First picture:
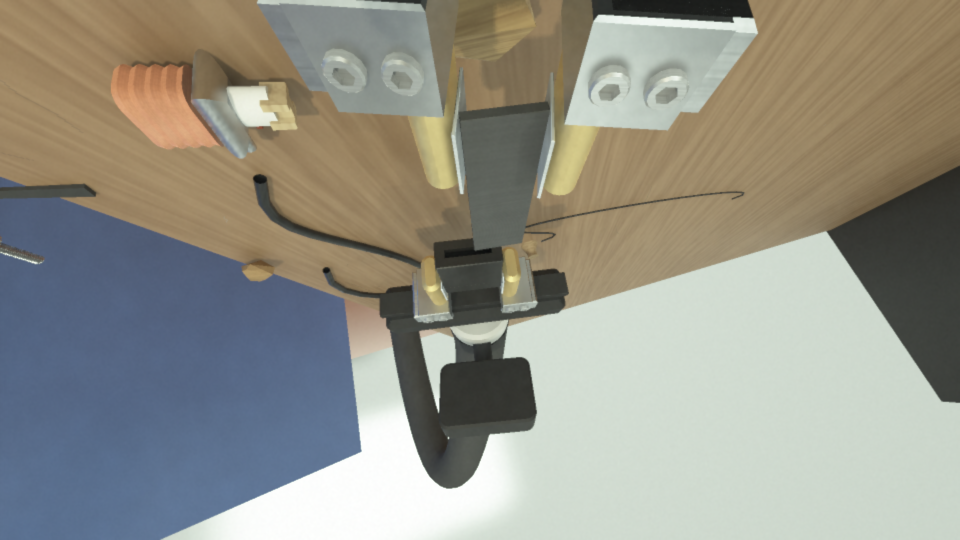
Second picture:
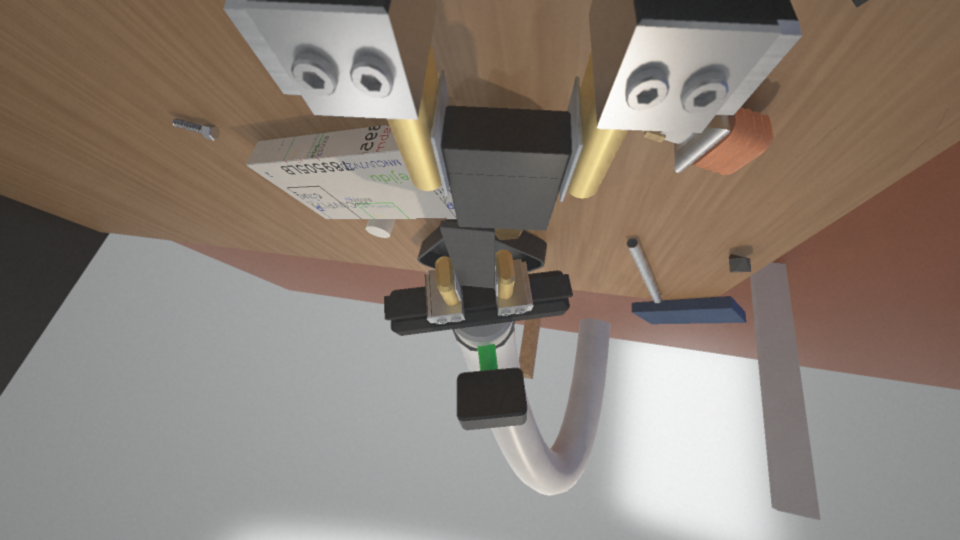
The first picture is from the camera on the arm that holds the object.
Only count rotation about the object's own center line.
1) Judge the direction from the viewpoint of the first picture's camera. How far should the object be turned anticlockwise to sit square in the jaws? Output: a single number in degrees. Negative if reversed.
-13.0
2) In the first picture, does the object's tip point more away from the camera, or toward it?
Away
